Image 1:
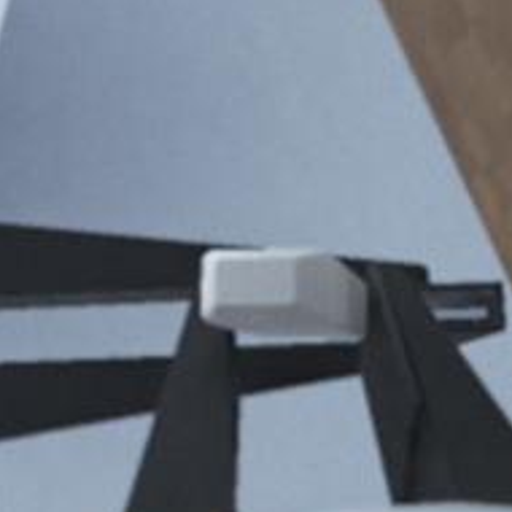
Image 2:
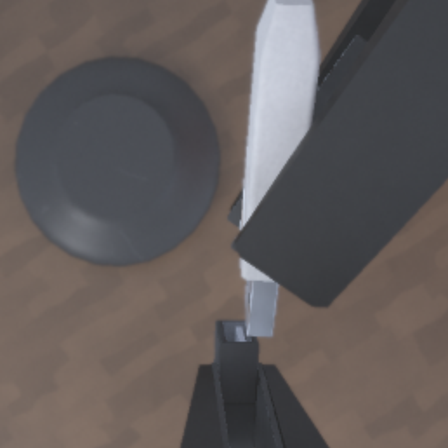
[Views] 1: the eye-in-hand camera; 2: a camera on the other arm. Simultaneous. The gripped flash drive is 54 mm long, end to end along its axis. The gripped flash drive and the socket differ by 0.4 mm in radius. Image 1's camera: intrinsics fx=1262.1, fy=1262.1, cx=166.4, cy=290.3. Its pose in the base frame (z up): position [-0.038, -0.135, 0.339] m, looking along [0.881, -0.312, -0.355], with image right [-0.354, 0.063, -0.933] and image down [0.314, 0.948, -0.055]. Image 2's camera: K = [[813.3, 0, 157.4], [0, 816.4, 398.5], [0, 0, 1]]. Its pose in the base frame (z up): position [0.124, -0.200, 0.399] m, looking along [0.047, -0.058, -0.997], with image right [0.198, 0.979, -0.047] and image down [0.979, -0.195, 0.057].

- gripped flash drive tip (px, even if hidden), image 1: (327, 316)
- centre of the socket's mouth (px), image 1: (456, 307)
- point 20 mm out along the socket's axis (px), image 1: (487, 293)
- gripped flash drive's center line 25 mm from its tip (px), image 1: (299, 303)
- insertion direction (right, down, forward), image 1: [0.00, 0.11, 0.99]
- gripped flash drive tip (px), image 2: (258, 318)
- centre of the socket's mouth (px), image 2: (236, 331)
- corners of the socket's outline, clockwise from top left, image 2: (222, 321), (246, 321), (252, 341), (226, 341)
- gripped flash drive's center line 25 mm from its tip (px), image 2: (271, 189)
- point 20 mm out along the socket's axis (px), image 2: (240, 237)
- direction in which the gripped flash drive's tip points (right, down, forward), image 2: [-0.01, 0.77, 0.64]
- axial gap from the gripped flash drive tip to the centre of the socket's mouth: 10.4 mm
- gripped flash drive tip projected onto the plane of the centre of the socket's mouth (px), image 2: (255, 370)
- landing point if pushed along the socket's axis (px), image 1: (319, 322)
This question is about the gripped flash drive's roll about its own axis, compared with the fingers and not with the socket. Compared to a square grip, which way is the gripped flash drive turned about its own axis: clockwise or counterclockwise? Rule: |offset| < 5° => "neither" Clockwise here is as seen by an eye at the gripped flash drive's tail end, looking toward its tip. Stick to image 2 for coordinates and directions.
neither
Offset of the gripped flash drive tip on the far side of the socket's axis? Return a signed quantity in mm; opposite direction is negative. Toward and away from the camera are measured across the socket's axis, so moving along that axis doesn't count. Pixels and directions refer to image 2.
-21.3
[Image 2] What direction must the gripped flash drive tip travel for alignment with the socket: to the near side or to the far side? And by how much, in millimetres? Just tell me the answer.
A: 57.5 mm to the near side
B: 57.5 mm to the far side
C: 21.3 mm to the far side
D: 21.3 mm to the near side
C
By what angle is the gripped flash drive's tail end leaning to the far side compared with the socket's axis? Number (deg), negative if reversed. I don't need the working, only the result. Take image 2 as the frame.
-15
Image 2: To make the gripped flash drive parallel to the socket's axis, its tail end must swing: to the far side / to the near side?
far side
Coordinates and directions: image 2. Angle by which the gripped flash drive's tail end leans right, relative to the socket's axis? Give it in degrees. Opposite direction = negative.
2
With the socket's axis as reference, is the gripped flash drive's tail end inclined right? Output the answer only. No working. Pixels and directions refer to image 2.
yes
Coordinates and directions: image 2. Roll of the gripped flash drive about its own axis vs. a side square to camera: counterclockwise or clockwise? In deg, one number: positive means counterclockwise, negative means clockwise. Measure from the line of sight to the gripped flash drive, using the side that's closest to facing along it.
6
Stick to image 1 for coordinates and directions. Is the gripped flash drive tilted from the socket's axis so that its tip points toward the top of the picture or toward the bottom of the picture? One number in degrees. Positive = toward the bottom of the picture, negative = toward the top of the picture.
-1
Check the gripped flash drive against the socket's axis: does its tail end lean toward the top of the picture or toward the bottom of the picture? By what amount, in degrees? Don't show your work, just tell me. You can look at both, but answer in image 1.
1° down
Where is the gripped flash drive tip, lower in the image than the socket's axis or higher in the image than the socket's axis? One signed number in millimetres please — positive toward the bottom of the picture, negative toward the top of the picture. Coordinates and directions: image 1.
2.4
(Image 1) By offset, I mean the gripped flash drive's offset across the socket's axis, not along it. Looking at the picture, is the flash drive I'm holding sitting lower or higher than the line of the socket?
lower
